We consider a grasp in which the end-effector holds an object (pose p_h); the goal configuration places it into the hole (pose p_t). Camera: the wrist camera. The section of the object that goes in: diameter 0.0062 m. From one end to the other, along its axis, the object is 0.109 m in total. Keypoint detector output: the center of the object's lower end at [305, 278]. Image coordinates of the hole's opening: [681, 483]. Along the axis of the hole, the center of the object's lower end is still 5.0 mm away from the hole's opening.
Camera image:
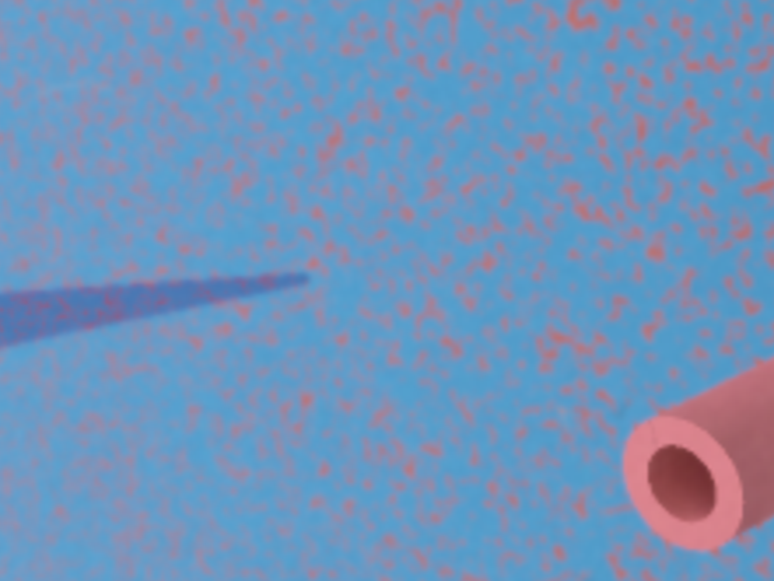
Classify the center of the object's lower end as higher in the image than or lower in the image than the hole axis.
higher
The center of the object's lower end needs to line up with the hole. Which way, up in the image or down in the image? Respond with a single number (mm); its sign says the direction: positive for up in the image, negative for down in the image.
-32.9
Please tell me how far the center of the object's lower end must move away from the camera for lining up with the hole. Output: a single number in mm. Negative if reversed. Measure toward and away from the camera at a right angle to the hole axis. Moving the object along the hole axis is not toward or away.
-30.4
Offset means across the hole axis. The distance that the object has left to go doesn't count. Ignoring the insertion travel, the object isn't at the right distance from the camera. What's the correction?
Bring it closer to the camera.
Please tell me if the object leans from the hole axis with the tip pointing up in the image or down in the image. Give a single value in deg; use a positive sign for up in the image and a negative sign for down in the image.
-9
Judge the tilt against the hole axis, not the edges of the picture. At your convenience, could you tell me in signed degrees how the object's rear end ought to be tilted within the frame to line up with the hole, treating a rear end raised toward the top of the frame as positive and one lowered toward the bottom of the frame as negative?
-9°
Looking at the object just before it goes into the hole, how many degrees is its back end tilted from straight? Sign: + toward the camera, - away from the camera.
+8°
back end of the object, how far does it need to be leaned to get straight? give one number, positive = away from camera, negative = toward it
+8°
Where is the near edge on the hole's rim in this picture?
[711, 474]
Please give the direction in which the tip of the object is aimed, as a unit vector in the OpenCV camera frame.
[0.79, -0.14, 0.59]
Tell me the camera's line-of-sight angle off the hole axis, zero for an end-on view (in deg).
44°
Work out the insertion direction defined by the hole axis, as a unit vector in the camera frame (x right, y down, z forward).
[0.81, -0.32, 0.50]
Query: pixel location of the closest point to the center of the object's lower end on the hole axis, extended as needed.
[645, 503]
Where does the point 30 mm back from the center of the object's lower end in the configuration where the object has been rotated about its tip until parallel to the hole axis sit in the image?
[74, 366]
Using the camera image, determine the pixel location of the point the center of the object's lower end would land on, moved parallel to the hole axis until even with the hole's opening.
[340, 265]
